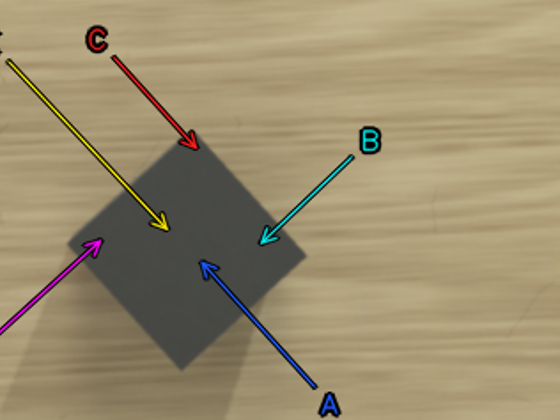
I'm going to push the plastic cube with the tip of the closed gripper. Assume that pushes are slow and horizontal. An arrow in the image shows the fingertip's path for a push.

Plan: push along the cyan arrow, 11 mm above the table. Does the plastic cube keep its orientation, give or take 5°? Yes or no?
No
